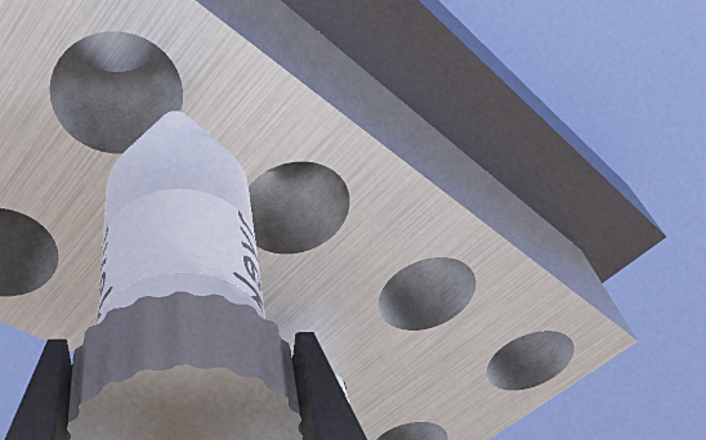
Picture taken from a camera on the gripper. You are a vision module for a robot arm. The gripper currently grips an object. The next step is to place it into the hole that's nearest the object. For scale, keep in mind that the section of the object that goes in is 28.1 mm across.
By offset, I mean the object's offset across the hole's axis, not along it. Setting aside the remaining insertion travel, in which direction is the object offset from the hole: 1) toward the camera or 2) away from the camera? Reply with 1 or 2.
2

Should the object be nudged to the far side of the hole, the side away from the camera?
No

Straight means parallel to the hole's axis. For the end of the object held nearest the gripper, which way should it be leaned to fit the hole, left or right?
right

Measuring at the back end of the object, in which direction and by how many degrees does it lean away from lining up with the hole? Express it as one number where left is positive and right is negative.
+3°
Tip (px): (175, 125)
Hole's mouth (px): (117, 96)
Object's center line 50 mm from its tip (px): (180, 279)
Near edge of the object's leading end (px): (174, 111)
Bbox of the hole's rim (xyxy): [50, 31, 183, 153]
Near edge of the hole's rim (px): (109, 31)
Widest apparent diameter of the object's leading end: 32 px
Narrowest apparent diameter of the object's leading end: 28 px
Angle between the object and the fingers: 0°
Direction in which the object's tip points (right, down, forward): [-0.07, -0.76, 0.65]
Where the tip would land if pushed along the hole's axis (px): (173, 109)
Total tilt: 3°
